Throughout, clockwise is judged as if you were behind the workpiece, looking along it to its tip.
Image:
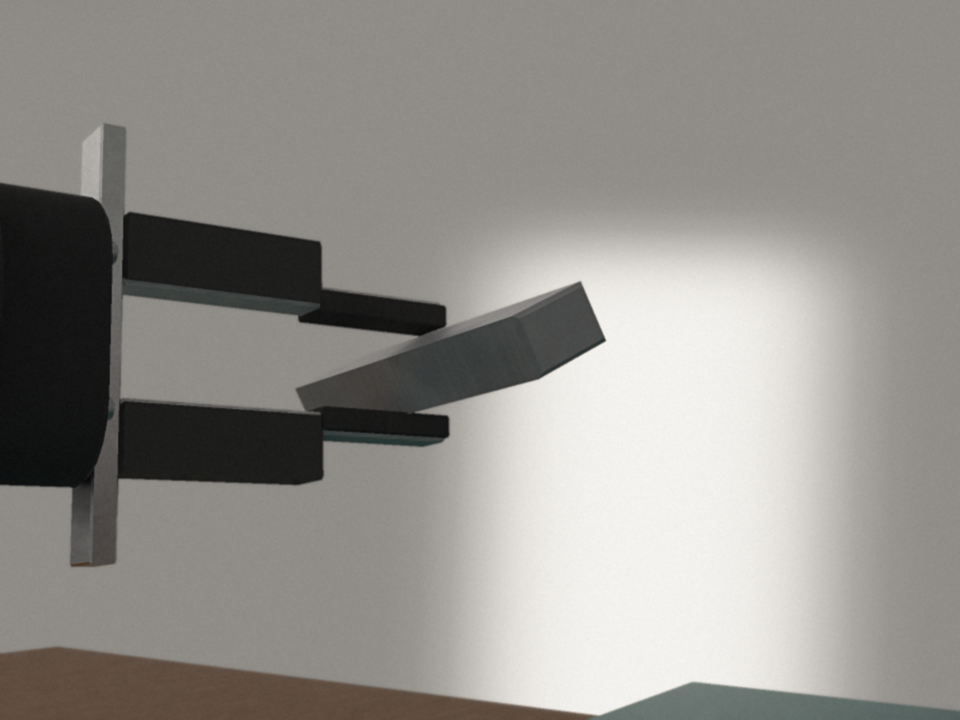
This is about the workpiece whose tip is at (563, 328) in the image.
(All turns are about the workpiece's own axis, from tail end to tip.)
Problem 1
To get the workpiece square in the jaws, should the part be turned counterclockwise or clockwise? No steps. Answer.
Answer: counterclockwise
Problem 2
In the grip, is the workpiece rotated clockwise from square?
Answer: yes
